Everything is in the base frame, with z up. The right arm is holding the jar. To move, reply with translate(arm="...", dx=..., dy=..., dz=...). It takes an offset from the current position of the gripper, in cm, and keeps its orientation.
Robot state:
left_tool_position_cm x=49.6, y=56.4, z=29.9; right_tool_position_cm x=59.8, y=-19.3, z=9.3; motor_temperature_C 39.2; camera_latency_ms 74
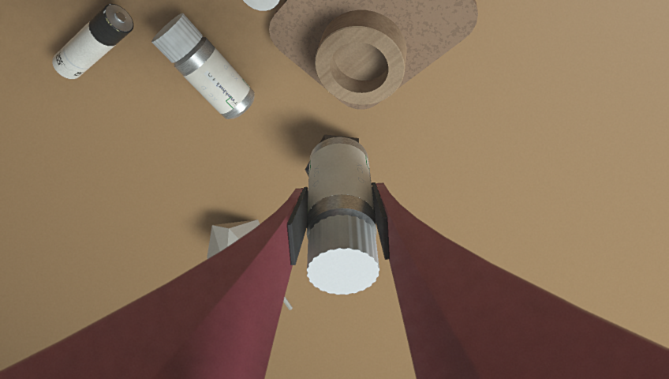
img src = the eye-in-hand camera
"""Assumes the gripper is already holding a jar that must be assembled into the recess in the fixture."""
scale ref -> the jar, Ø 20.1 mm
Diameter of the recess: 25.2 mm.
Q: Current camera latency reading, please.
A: 74 ms
